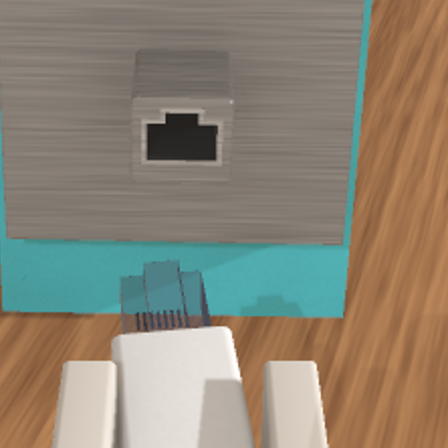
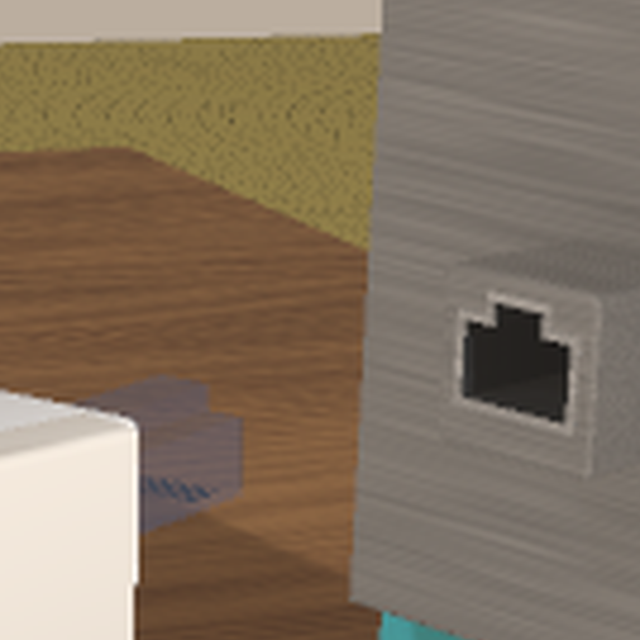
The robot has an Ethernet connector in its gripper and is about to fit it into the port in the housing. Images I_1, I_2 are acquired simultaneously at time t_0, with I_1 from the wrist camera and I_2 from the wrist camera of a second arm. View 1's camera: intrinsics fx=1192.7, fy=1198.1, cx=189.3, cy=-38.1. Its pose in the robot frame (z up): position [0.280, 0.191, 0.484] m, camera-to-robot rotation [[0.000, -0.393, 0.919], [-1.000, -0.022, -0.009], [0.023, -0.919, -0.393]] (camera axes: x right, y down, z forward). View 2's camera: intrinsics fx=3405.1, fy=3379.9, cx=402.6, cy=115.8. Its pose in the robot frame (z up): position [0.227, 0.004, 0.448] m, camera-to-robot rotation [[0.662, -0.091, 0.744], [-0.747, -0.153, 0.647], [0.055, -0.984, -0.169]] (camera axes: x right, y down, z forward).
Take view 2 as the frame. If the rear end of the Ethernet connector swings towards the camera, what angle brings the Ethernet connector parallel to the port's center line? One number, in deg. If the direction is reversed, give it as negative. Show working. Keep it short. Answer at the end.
If it were straight, the Ethernet connector would be seen about 47° from end-on
It's seen about 41° from end-on
Its rear end leans 47 - 41 = 6° nearer to the camera, so its tip points further from the camera
So: -6

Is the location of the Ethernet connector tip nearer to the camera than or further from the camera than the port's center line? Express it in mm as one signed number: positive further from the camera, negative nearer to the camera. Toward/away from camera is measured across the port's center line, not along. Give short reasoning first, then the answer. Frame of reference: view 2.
View 2: tip at (185, 443), port at (515, 371)
View 1: tip at (160, 290), port at (181, 142)
Let g be the gap along the axis, d the offset away from view 2's camera, and s the offset downward in view 2
s ≈ -0.3 mm
In view 2 it looks 27.5 mm out along the axis: 0.65 g + 0.76 d = 27.5
In view 1 it looks -2.8 mm across the axis (right is positive): -0.93 d + 0.36 s = -2.8
Solving: g = 38.9 mm, d = 2.9 mm
So: +2.9
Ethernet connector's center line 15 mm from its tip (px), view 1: (171, 367)
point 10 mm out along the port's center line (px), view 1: (181, 174)
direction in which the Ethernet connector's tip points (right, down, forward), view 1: [-0.12, -0.43, 0.90]
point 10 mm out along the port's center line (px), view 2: (442, 388)
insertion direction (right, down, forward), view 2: [0.66, -0.09, 0.74]
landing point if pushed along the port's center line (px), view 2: (490, 373)
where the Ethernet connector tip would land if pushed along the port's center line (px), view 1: (165, 146)
